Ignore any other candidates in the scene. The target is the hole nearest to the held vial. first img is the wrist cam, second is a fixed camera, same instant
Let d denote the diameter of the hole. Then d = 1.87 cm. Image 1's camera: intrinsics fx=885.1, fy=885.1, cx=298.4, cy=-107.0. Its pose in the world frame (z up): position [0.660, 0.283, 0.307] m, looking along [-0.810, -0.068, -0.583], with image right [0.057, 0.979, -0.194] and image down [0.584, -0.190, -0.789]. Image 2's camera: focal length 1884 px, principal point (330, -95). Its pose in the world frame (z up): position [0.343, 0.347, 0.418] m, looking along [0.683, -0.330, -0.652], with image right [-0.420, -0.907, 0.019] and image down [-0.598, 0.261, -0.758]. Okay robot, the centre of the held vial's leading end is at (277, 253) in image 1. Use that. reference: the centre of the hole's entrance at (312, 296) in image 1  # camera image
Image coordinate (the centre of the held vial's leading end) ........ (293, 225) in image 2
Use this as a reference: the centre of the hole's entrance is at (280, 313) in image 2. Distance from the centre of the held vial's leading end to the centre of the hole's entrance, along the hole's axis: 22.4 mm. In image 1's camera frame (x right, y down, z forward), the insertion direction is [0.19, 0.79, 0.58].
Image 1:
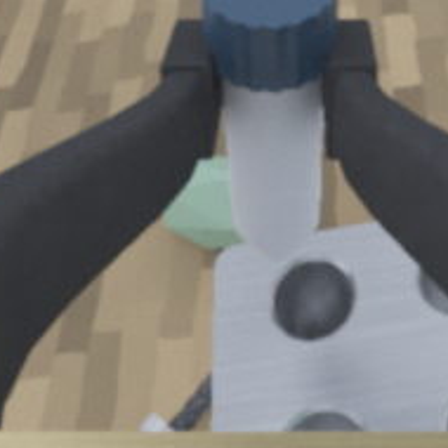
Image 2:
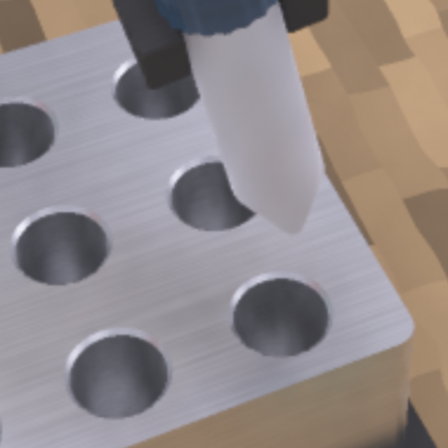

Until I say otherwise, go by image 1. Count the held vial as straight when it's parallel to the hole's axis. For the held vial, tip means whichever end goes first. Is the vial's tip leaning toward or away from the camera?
It's leaning away from the camera.

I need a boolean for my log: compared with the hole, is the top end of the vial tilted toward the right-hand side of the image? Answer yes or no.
yes
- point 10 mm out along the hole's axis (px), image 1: (303, 272)
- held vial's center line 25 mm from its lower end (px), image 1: (275, 183)
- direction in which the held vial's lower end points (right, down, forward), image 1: [0.00, 0.79, 0.62]
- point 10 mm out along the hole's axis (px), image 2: (281, 281)
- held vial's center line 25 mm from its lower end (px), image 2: (267, 141)
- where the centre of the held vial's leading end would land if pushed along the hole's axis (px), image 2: (292, 299)
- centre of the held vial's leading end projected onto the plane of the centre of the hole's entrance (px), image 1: (297, 308)
